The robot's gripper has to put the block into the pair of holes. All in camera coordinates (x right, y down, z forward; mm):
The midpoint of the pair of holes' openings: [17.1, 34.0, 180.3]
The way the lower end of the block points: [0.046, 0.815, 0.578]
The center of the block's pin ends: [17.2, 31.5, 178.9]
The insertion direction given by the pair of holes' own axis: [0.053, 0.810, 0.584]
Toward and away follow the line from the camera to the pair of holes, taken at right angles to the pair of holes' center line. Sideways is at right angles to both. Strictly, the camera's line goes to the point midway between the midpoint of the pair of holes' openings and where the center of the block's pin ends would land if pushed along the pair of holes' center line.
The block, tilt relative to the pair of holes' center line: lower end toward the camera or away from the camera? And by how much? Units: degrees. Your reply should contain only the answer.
0 deg
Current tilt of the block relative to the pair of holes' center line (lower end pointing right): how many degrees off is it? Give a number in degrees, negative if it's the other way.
0
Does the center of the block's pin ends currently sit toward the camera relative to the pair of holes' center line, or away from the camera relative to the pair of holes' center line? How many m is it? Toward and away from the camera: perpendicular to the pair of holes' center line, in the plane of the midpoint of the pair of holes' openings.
Away, 0.0004 m
